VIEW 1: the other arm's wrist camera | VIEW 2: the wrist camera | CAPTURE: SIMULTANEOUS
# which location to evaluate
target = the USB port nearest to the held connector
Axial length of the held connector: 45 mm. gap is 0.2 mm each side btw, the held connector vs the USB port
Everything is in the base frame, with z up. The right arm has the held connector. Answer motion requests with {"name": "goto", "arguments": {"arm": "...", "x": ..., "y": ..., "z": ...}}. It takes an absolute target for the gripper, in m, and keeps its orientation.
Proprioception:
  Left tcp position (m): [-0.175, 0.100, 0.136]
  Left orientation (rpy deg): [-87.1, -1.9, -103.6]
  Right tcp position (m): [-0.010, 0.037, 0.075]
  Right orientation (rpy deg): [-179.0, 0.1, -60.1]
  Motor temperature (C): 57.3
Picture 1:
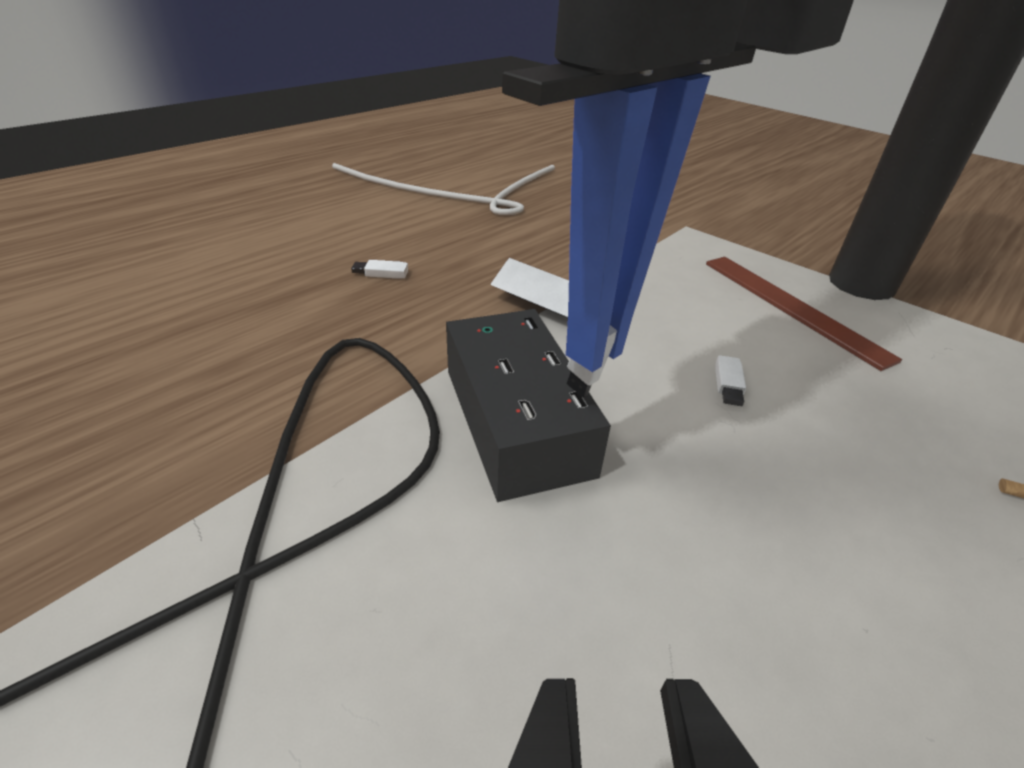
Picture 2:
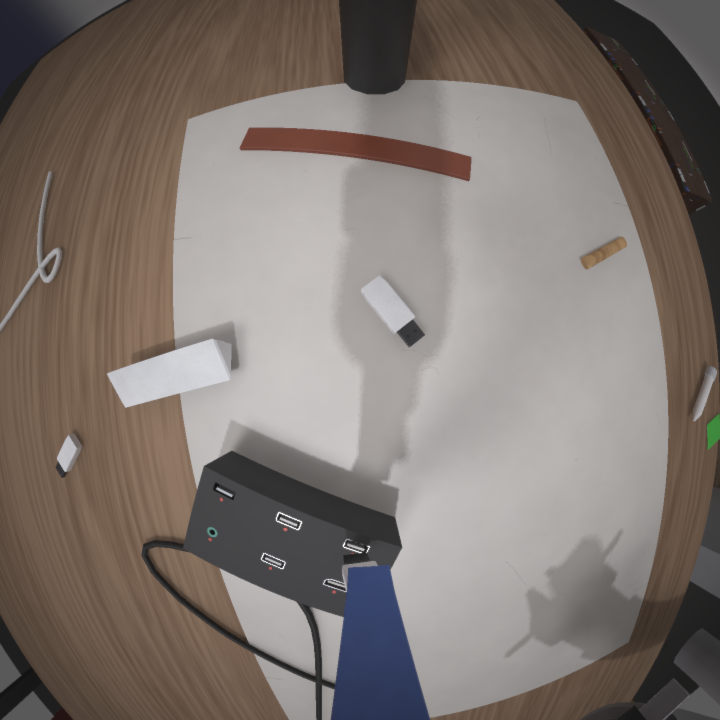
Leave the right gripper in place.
{"name": "goto", "arguments": {"arm": "right", "x": -0.010, "y": 0.037, "z": 0.075}}

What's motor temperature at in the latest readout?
57.3 C

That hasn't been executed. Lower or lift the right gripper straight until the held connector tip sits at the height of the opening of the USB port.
{"name": "goto", "arguments": {"arm": "right", "x": -0.010, "y": 0.037, "z": 0.067}}
